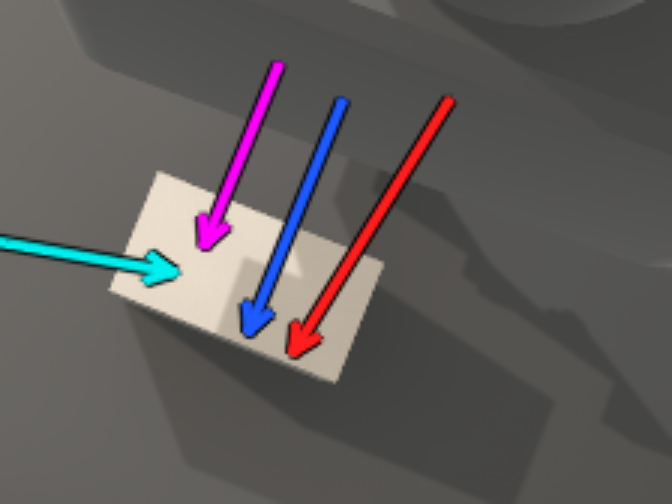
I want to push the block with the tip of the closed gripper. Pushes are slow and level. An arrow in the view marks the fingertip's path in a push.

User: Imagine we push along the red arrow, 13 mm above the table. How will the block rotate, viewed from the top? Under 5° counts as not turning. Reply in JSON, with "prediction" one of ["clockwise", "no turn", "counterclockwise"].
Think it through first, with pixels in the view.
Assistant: The push goes from [448, 101] to [293, 351].
In the view, it goes mostly down.
The center of mass is at [244, 282].
The push's line passes right of the center of mass.
Pushing down, right of the center of mass, turns it clockwise.
Answer: {"prediction": "clockwise"}
